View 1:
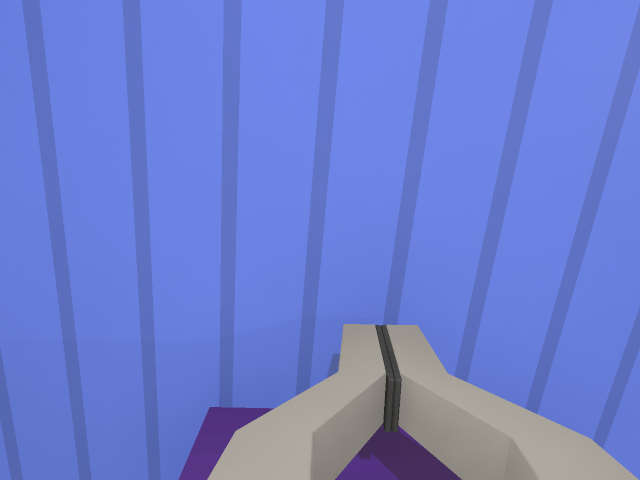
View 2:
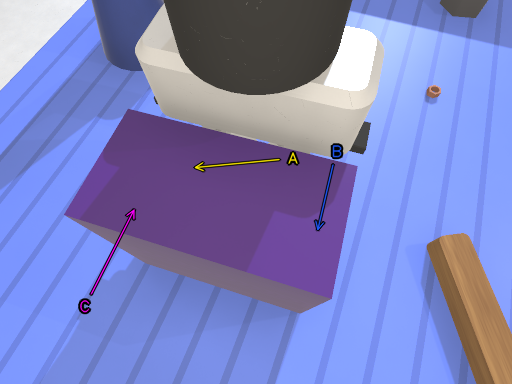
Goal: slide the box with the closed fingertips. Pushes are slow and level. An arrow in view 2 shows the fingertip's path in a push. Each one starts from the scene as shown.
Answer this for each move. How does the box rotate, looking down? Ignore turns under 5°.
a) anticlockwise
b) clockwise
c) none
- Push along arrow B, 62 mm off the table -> b
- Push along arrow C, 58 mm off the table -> b
